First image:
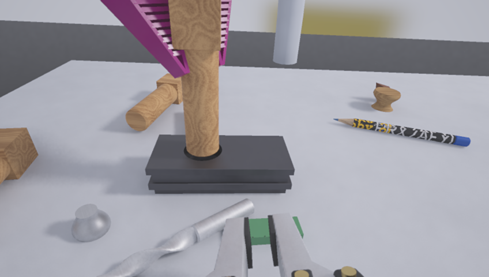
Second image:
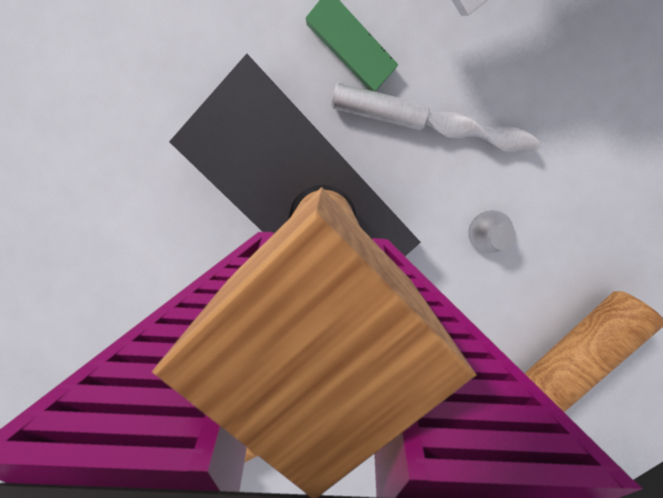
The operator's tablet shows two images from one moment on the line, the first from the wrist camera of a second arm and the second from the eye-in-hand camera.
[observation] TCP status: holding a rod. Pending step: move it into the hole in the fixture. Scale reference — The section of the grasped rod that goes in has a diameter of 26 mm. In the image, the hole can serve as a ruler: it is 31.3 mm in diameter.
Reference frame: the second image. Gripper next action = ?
It's lined up and straight, so push it straight in.
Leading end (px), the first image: (202, 149)
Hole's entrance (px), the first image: (203, 149)
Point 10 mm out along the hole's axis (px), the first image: (202, 139)
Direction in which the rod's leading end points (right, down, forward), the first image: [-0.05, 0.85, 0.53]
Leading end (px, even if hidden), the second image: (324, 218)
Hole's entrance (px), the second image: (322, 219)
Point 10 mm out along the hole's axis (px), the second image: (322, 223)
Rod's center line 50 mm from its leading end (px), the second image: (322, 244)
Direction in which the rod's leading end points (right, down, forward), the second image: [-0.01, -0.25, 0.97]
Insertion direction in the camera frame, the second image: [-0.01, -0.25, 0.97]
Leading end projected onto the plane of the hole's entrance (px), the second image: (324, 217)
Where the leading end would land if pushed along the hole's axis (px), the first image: (202, 150)
